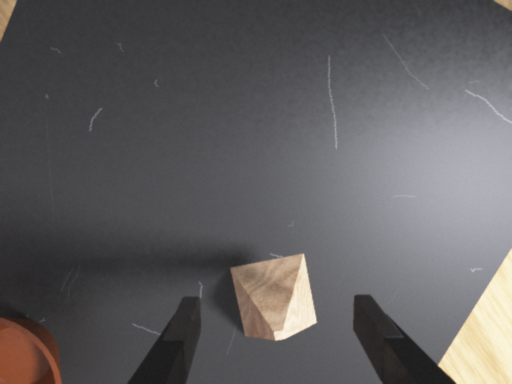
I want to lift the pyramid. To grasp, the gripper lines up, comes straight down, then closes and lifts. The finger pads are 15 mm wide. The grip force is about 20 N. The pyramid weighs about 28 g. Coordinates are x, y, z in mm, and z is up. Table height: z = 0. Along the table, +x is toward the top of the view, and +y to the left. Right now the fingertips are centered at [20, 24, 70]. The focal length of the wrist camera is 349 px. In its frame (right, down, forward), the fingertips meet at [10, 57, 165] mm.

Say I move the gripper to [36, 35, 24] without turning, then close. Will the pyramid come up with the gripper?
No

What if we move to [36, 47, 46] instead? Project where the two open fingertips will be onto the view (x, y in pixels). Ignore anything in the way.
[163, 265] and [298, 263]

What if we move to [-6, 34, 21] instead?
[196, 317] and [312, 316]

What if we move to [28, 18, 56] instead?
[216, 287] and [357, 285]

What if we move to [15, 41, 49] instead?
[175, 304] and [310, 303]
